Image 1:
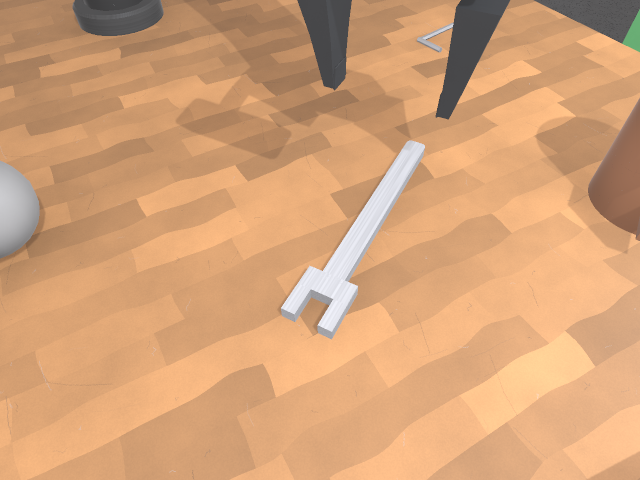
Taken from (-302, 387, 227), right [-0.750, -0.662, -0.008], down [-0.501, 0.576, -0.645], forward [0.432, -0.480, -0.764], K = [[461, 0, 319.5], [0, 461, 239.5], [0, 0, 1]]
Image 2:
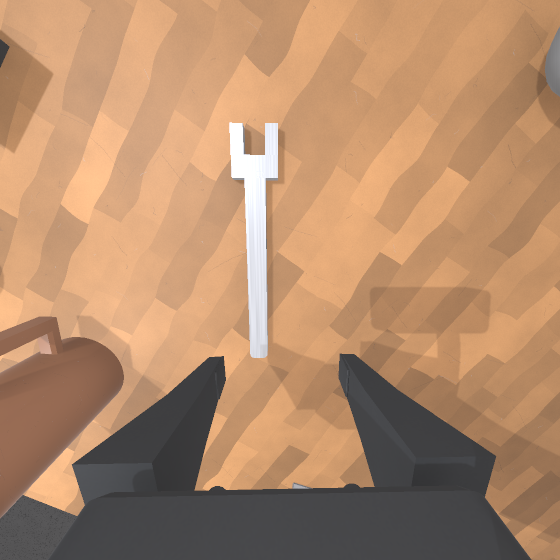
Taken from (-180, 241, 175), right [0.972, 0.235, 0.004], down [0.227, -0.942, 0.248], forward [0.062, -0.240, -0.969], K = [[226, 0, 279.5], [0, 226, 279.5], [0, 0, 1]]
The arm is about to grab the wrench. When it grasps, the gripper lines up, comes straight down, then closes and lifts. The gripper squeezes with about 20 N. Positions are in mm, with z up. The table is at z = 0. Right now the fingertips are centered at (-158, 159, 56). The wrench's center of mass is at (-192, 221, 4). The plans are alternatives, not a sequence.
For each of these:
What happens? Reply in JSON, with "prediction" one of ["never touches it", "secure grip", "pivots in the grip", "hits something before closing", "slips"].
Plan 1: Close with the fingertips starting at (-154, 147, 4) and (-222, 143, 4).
{"prediction": "secure grip"}
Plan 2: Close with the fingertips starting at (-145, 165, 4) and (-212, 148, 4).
{"prediction": "secure grip"}
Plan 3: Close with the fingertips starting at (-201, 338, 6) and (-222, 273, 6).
{"prediction": "hits something before closing"}
